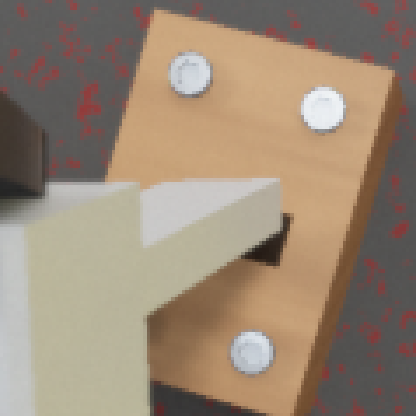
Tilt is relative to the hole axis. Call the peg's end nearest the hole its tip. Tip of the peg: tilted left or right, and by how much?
Right by 5°

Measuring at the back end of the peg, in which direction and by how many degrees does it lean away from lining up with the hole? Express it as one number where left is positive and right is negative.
+5°

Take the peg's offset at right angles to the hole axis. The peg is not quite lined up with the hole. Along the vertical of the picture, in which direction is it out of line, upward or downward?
Upward

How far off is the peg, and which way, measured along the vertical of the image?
1.7 mm toward the top

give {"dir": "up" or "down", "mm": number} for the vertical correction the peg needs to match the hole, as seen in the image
{"dir": "down", "mm": 1.7}

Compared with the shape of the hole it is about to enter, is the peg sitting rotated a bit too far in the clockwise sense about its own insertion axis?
No

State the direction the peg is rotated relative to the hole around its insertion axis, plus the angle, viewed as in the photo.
counterclockwise, 17°

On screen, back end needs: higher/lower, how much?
Higher, 10°
